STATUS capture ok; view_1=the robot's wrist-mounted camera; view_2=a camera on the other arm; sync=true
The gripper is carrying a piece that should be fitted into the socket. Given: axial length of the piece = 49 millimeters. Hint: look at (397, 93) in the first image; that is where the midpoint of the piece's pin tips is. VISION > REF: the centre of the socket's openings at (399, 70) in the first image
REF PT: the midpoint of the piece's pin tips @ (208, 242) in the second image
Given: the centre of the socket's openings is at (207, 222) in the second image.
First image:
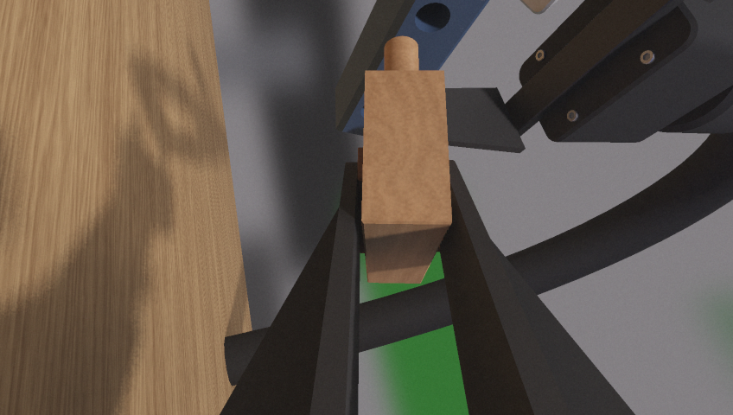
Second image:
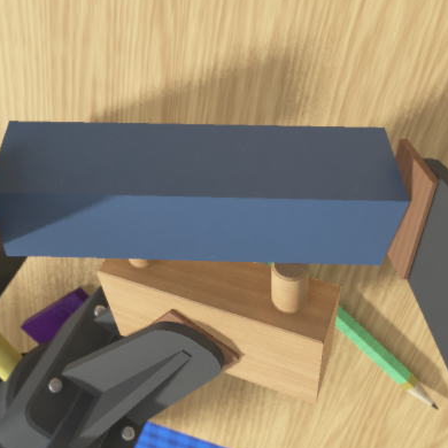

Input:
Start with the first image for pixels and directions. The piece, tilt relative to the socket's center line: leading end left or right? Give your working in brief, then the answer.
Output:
Leading end at (397, 93)
30 mm back along its center line: (398, 189)
If it were straight, that would be at (405, 183)
The difference has a component of 8.2 px left
At about 3.87 px/mm, that's 8.2 / 3.87 = 2.1 mm
Its back end leans asin(2.1 / 30) = 4° that way, so its leading end points right
Answer: Right
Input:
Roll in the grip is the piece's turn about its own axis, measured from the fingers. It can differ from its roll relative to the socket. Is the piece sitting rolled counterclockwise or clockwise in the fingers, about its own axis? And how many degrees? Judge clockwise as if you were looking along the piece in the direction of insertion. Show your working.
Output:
Across its leading end, its midline runs from (383, 93) to (411, 93)
Square in the fingers, that would run from (383, 93) to (411, 93)
So it's rolled about 0°
Answer: 0°
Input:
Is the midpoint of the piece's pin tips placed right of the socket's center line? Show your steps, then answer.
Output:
Leading end at (397, 93), socket at (399, 70)
Gap along the axis ≈ 8.5 mm
Pushed straight in, it lands at (395, 71)
Its miss has a component of 4.3 px left
Scale that way ≈ 3.39 px/mm
Offset = 4.3 / 3.39 = 1.3 mm
Answer: No
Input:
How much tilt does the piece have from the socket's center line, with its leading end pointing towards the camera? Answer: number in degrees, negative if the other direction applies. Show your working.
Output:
Leading end at (397, 93)
30 mm back along its center line: (398, 189)
If it were straight, that would be at (405, 183)
The difference has a component of 6.5 px away from the camera
At about 1.9 px/mm, that's 6.5 / 1.9 = 3.4 mm
Its back end leans asin(3.4 / 30) = 7° that way, so its leading end points towards the camera
Answer: 7
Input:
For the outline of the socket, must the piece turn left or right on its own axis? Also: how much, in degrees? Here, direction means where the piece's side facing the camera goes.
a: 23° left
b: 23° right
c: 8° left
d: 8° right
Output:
b
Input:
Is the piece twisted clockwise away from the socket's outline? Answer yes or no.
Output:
No
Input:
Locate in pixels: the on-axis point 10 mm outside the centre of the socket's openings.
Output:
(402, 96)
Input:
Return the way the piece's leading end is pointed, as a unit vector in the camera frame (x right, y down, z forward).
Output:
[0.02, -0.94, 0.35]
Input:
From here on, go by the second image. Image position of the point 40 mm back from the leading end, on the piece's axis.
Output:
(219, 328)
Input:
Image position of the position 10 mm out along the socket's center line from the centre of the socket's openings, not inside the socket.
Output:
(205, 249)
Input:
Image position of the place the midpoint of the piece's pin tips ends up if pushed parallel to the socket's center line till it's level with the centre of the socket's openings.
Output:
(210, 218)
